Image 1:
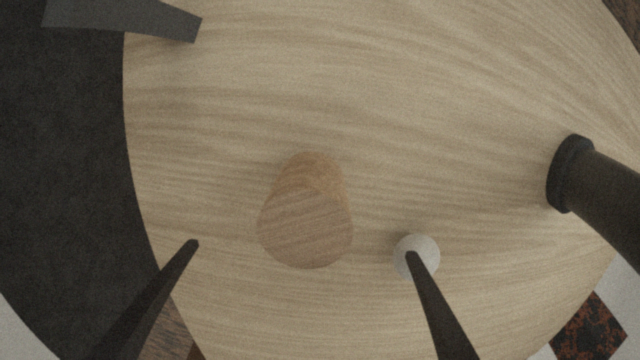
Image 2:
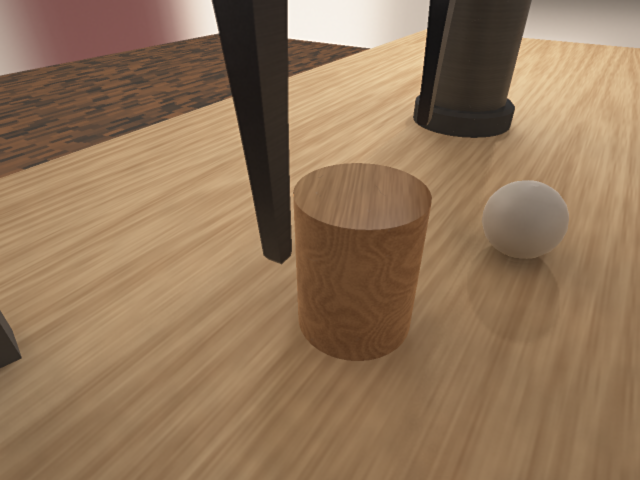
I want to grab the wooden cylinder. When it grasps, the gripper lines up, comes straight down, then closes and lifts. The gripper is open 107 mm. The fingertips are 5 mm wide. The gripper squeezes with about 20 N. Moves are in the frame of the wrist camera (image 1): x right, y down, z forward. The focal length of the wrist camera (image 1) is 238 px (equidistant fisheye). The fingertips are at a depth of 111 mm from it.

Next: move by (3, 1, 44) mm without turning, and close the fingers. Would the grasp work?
No.

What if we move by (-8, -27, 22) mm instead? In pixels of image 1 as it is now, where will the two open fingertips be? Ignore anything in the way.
(201, 189) and (381, 197)

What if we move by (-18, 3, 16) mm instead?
(186, 238) and (364, 251)

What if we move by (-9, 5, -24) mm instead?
(160, 262) and (403, 283)

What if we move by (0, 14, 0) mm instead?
(201, 266) and (403, 278)
